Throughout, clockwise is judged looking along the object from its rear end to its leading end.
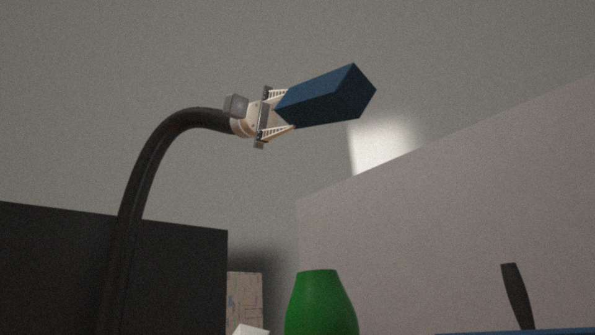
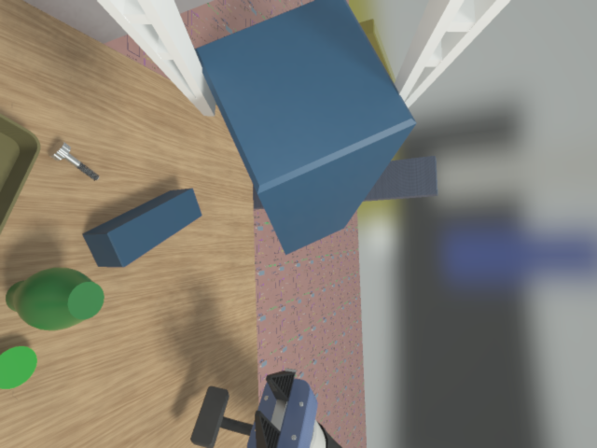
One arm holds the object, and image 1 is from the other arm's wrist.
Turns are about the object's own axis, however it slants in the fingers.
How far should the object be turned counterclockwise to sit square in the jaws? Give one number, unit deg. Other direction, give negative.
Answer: -26.9
